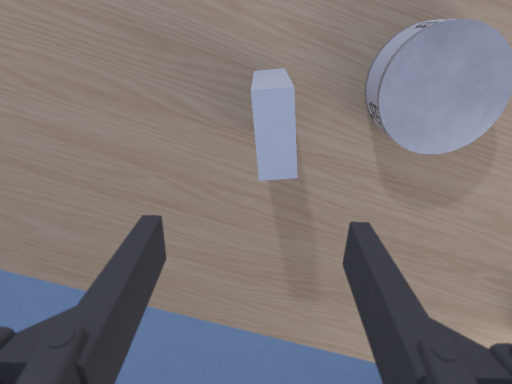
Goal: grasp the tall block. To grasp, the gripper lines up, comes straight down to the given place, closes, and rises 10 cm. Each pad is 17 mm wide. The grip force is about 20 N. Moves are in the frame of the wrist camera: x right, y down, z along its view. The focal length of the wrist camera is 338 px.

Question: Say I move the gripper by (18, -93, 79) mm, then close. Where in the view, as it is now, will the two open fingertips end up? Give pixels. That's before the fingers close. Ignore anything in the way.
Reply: (233, 54) and (339, 57)

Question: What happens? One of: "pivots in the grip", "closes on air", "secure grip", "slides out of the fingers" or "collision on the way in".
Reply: closes on air
